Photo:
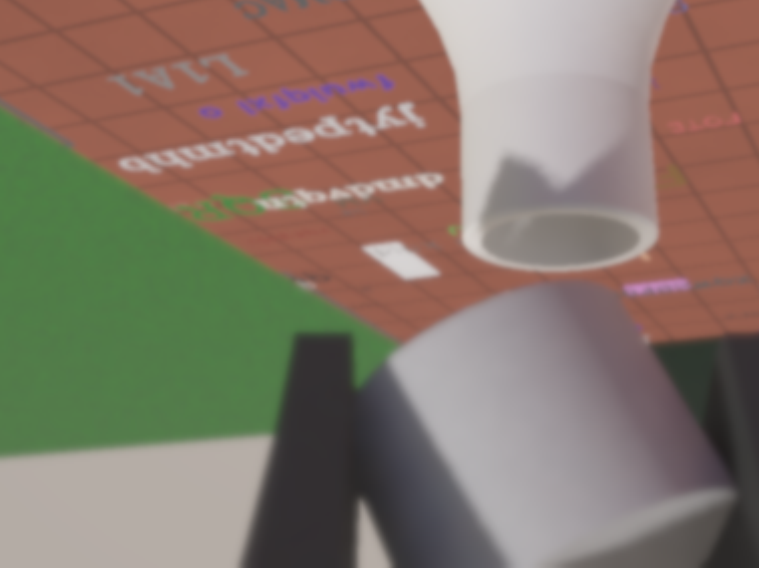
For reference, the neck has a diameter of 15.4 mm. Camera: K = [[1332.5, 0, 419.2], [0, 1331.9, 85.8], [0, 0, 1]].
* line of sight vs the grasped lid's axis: 67°
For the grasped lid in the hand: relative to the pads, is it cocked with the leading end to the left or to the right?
left
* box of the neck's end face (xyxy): [463, 207, 658, 271]
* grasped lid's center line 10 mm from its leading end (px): (552, 511)
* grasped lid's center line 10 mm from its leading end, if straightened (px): (484, 535)
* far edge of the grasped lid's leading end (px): (498, 432)
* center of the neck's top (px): (560, 241)
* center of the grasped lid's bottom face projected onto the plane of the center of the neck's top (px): (479, 178)
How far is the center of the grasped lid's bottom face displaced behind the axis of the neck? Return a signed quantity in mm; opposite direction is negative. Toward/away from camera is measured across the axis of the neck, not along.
-13.6
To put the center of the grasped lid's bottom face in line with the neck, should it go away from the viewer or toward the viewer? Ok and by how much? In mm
13.6 mm away
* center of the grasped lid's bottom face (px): (481, 375)
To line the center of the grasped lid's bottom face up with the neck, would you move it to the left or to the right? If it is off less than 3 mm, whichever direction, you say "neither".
right
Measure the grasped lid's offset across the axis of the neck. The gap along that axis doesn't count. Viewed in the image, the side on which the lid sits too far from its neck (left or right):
Left
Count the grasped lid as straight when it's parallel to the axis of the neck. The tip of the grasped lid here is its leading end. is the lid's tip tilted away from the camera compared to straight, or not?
yes
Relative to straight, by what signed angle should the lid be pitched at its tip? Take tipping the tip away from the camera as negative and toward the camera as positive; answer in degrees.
+11°
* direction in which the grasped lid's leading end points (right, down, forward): [-0.41, -0.71, 0.58]
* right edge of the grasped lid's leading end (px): (620, 312)
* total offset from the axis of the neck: 14.8 mm
